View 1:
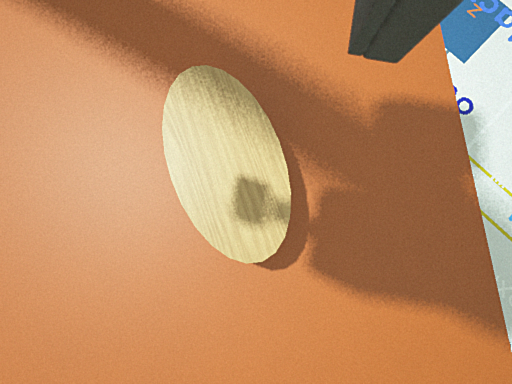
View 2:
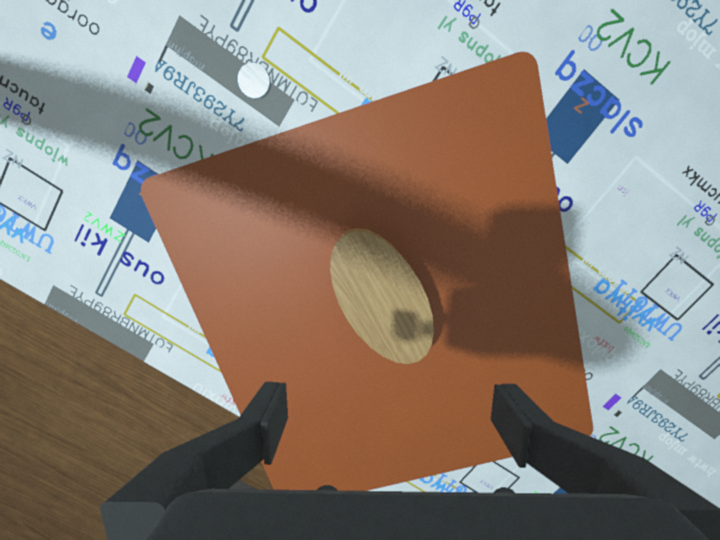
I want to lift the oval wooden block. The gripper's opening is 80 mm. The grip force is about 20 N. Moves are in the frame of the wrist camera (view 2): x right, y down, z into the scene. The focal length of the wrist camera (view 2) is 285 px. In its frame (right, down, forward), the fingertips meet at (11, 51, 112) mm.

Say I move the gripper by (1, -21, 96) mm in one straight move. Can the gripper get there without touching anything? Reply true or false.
true

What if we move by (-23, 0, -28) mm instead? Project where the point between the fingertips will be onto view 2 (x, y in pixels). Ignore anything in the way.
(320, 445)

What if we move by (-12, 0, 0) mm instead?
(358, 400)

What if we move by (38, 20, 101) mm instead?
(425, 365)

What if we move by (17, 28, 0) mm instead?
(431, 471)
